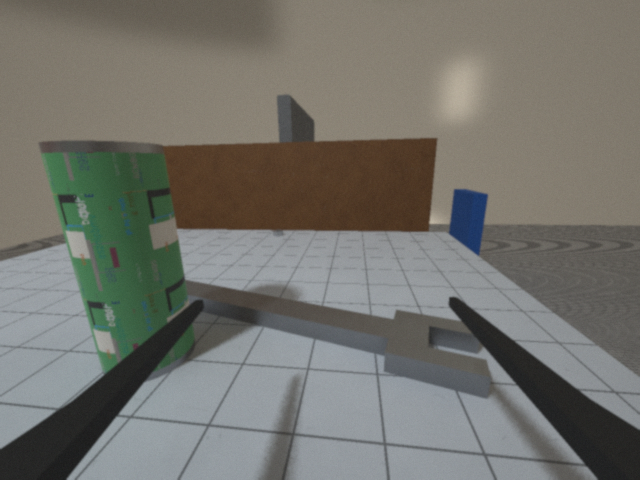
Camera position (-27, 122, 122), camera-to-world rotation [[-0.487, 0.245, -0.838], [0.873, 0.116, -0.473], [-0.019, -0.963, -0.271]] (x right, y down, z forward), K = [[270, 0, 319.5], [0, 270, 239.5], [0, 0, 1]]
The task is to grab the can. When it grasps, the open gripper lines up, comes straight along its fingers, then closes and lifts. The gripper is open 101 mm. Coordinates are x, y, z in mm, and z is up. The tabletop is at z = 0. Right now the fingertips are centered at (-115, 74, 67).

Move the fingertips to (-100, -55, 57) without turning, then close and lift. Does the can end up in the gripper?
Yes.

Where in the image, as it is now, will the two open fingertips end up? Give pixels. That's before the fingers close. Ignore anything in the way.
(42, 281) and (208, 278)

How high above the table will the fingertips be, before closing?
57 mm

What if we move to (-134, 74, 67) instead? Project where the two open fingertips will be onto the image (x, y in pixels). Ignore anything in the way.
(237, 285) and (452, 283)

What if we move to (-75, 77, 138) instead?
(10, 92) and (483, 80)

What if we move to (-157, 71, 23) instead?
(270, 336) and (441, 335)
